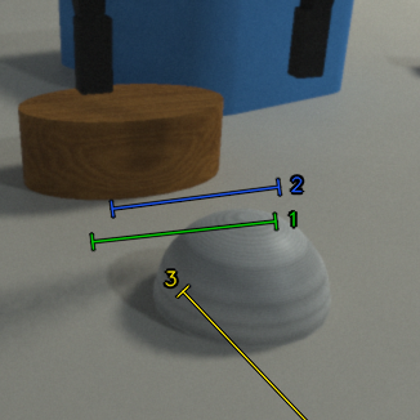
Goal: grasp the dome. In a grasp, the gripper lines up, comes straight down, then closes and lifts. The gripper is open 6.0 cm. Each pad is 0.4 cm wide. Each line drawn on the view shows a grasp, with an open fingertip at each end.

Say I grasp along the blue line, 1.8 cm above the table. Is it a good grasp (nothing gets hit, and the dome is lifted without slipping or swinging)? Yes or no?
No
